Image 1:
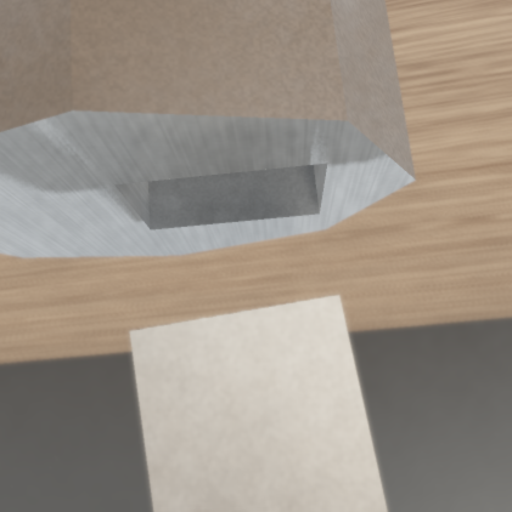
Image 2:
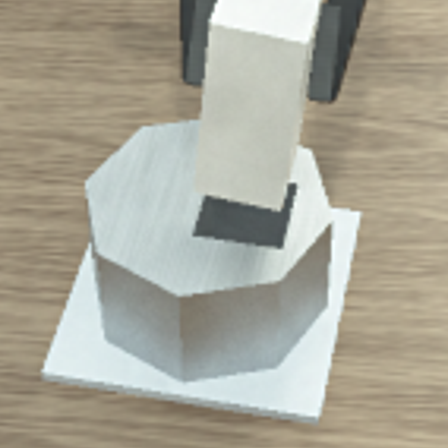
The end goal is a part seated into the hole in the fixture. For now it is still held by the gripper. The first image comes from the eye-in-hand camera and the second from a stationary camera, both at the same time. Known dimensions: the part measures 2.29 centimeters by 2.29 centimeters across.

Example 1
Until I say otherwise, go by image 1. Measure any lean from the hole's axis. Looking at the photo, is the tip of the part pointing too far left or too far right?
It's pointing too far left.
